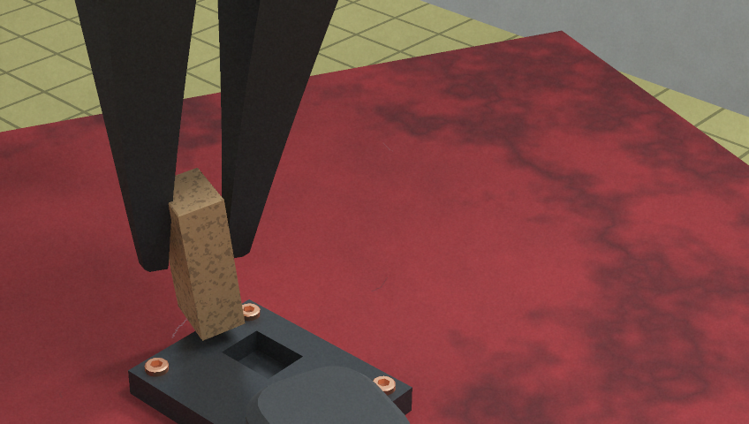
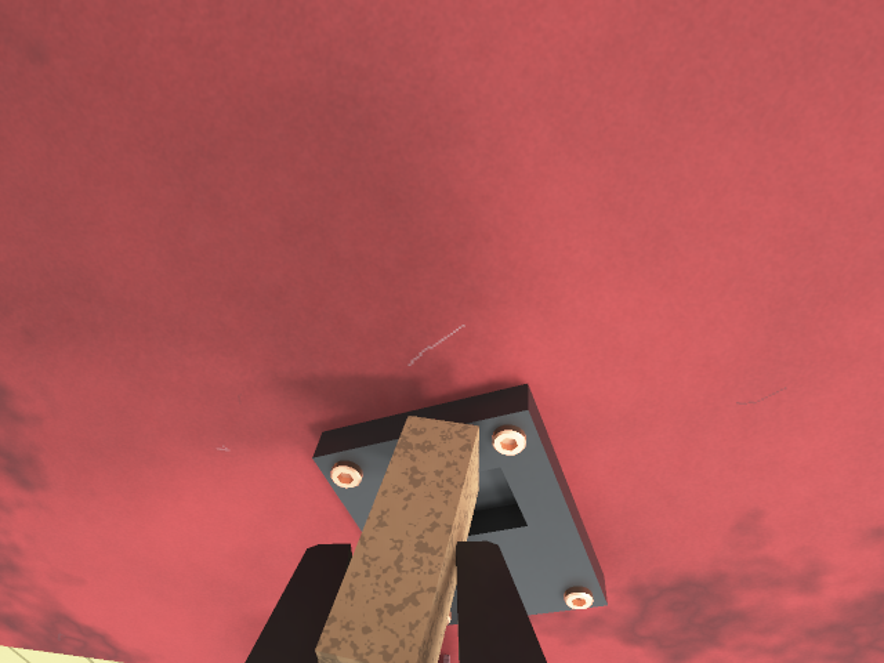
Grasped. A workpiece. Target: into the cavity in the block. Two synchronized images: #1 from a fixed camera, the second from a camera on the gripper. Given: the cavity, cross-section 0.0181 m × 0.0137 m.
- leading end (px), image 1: (211, 315)
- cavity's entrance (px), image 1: (262, 354)
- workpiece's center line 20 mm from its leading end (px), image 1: (201, 260)
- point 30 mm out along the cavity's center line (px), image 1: (259, 263)
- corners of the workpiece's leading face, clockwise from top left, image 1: (178, 307), (220, 290), (245, 324), (202, 341)
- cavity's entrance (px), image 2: (483, 503)
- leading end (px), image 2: (445, 452)
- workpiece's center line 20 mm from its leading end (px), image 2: (417, 543)
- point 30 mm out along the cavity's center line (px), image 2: (474, 642)
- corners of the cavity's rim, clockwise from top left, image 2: (437, 479), (500, 467), (527, 526), (467, 536)
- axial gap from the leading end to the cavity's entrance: 0.004 m
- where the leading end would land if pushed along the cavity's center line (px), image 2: (447, 437)
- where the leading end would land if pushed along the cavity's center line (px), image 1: (212, 327)
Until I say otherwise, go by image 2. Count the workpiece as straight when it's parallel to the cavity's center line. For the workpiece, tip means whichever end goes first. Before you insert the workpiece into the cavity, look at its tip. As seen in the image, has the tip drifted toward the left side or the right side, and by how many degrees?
The right side, 7 degrees
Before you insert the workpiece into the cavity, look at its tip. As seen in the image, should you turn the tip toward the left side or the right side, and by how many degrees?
The left side, 7 degrees
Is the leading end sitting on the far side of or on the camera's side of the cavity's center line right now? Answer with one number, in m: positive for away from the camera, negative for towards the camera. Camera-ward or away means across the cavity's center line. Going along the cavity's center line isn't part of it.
-0.018
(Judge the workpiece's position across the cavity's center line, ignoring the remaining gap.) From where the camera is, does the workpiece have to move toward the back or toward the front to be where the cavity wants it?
back
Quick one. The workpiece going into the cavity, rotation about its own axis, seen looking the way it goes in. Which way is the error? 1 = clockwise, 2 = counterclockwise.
1
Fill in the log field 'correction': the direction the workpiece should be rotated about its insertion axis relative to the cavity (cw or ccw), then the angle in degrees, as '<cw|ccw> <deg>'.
ccw 20
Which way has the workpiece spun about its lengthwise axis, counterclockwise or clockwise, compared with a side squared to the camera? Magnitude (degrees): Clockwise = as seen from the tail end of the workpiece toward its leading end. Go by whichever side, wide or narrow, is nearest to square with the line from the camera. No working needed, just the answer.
13 deg counterclockwise
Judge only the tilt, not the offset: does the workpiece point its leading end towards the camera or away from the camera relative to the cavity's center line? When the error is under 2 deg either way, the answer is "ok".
towards
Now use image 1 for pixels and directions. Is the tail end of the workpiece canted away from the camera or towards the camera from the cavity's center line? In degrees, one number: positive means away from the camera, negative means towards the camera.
-6
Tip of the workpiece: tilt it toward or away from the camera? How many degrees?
Toward, 6°
